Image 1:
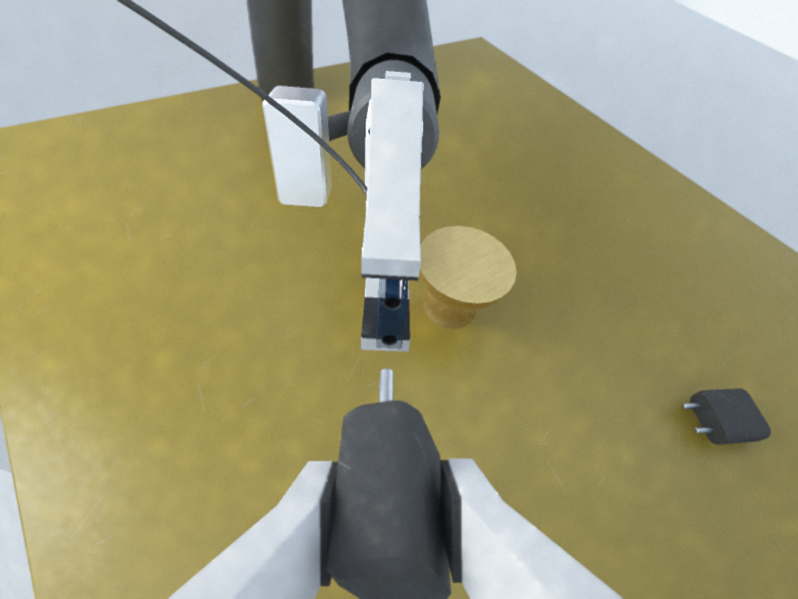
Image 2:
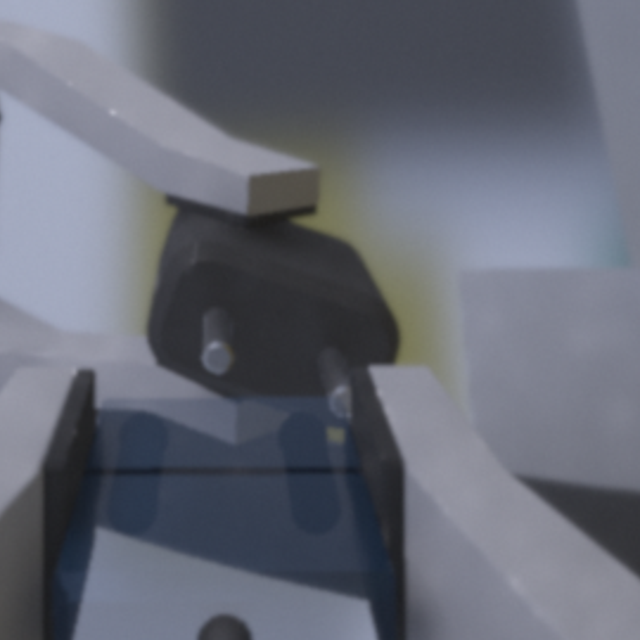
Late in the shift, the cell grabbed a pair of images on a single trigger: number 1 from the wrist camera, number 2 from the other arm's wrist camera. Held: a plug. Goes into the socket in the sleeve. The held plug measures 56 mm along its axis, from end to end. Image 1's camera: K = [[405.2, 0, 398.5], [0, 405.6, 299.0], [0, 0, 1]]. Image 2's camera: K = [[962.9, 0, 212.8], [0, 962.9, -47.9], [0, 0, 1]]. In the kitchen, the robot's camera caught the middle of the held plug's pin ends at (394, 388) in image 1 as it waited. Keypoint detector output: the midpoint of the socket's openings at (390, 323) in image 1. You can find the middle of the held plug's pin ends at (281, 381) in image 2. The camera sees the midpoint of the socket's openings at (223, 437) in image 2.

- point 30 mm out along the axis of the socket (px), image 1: (389, 397)
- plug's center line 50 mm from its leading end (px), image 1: (394, 567)
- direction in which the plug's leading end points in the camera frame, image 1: [0.00, -0.69, 0.72]
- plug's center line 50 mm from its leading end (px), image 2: (262, 275)
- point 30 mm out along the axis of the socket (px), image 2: (222, 342)
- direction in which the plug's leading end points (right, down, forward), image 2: [0.00, -0.04, -1.00]
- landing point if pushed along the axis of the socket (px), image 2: (293, 455)
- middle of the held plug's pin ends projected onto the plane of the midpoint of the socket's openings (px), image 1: (395, 338)

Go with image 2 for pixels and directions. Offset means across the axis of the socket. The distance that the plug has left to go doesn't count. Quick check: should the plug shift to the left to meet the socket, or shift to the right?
It should shift to the left.

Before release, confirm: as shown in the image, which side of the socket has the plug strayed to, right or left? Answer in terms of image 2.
Right

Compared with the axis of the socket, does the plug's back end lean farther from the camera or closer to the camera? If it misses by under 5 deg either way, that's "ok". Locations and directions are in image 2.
ok

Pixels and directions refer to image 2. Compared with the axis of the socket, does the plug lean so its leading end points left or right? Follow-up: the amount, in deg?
right, 1 deg

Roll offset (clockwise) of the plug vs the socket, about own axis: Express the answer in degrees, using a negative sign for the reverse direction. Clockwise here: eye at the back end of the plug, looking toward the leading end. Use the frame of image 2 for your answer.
-20

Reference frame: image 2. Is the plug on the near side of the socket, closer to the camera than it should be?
No

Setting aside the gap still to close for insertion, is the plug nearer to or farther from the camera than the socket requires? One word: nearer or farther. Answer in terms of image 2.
farther

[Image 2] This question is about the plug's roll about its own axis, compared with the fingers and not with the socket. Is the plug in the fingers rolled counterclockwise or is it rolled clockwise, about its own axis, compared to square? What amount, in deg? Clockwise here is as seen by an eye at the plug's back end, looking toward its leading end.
counterclockwise, 16 deg
